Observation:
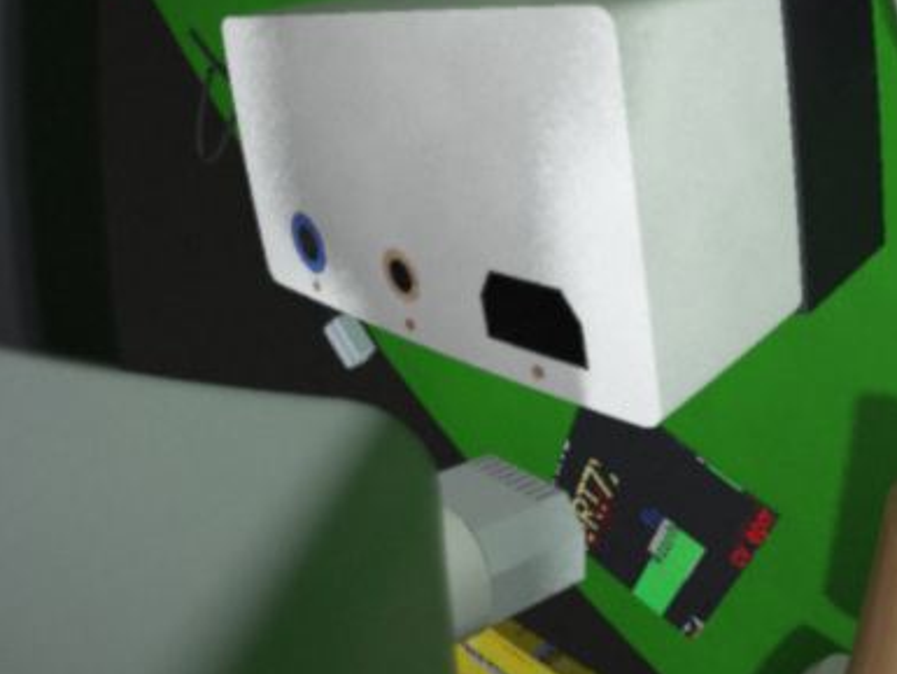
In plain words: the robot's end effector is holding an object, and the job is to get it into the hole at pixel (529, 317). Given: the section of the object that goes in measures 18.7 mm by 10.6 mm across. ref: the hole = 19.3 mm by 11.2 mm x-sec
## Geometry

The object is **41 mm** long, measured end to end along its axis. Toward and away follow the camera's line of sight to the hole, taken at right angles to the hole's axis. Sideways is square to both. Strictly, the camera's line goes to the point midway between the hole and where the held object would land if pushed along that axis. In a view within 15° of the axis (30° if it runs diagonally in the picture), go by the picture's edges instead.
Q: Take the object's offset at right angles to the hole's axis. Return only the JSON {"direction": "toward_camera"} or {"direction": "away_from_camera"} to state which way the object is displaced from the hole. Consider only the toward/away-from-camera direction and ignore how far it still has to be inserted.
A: {"direction": "toward_camera"}
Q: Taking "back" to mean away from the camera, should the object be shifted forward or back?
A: back
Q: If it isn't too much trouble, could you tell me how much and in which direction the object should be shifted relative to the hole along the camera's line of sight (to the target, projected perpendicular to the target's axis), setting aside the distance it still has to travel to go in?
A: 1 mm away from the camera
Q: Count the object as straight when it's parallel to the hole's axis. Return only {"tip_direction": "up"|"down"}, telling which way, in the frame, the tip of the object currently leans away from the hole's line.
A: {"tip_direction": "down"}
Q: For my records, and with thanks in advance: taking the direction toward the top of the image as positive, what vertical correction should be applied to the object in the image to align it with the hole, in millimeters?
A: +20 mm
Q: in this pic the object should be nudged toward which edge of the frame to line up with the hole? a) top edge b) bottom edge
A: a
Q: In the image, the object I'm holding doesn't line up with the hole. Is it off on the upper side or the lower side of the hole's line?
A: lower
